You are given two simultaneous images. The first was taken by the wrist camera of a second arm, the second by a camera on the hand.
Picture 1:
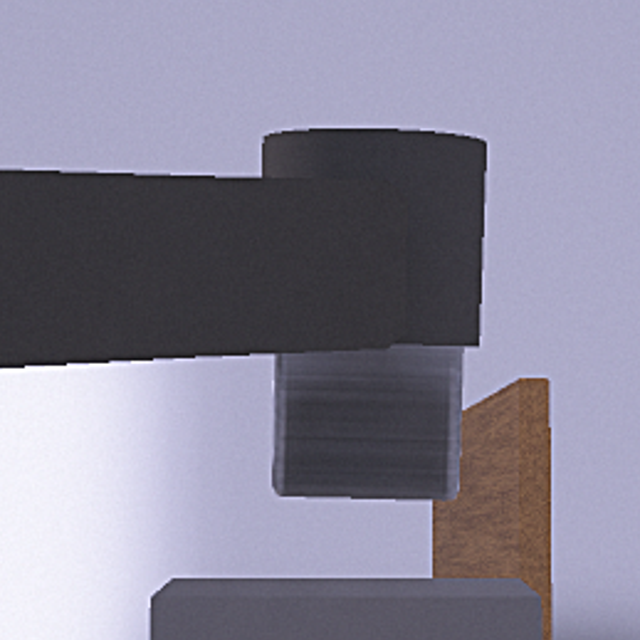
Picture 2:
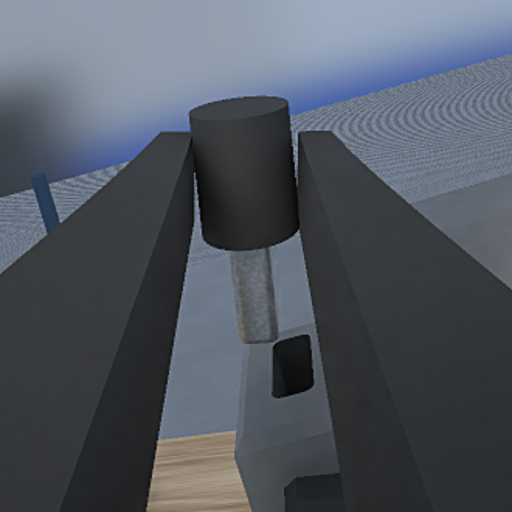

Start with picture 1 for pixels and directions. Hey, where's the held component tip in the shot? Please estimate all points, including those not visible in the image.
[364, 495]
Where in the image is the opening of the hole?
[365, 581]
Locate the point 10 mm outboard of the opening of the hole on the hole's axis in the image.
[365, 483]
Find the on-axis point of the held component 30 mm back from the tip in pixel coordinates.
[373, 200]
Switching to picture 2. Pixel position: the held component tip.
[260, 319]
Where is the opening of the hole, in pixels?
[292, 364]
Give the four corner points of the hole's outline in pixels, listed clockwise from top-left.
[272, 342], [310, 332], [314, 389], [271, 400]
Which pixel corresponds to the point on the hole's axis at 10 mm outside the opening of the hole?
[274, 309]
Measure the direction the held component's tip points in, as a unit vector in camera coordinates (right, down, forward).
[0.10, 0.99, 0.10]
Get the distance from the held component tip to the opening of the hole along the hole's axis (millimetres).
8.9 mm
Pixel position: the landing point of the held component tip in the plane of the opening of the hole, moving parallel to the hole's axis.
[276, 368]
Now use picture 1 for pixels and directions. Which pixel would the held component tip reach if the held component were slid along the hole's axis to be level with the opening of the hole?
[365, 582]
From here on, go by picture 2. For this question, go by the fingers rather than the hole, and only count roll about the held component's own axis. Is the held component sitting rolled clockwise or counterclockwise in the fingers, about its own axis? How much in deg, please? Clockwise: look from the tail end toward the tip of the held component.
Clockwise, 3 degrees
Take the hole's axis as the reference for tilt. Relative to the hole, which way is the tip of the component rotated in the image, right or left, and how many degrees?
Left, 11 degrees
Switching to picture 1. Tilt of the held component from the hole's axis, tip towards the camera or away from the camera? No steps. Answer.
Away
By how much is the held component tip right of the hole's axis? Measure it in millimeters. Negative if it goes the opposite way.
-0.1
